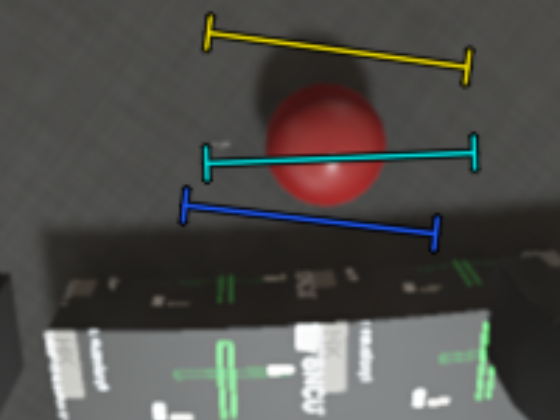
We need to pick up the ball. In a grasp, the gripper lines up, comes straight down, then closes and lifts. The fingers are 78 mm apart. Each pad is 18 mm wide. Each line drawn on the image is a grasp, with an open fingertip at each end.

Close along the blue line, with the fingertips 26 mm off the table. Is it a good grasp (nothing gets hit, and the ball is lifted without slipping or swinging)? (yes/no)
no
